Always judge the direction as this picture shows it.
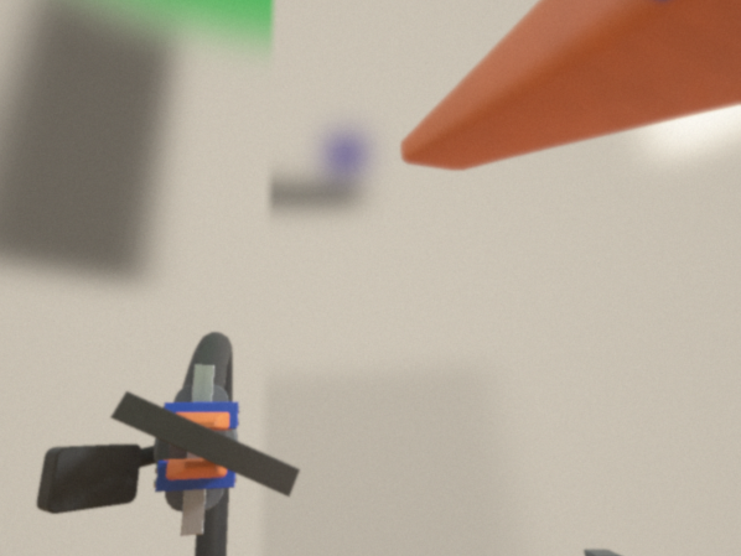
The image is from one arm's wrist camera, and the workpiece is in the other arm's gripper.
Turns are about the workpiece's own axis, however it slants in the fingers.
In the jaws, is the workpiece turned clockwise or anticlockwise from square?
clockwise
